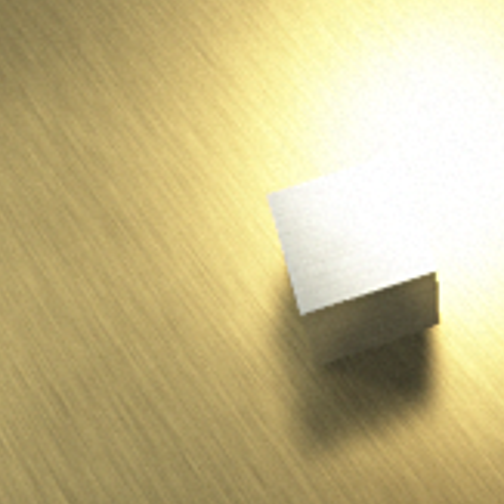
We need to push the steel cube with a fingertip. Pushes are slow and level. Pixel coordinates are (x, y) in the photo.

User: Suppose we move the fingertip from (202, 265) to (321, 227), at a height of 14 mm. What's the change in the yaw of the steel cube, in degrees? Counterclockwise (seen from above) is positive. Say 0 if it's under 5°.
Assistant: -46
